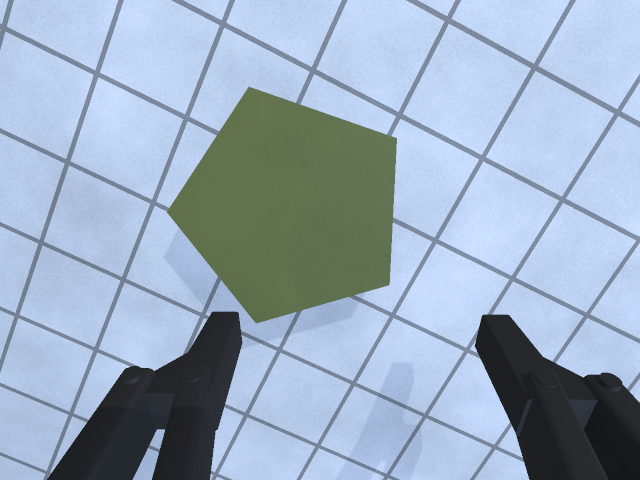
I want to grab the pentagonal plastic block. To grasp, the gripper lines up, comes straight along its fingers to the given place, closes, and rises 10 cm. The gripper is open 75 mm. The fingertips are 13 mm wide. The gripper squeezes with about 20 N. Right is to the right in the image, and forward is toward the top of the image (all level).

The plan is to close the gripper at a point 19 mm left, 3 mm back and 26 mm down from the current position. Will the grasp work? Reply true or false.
false
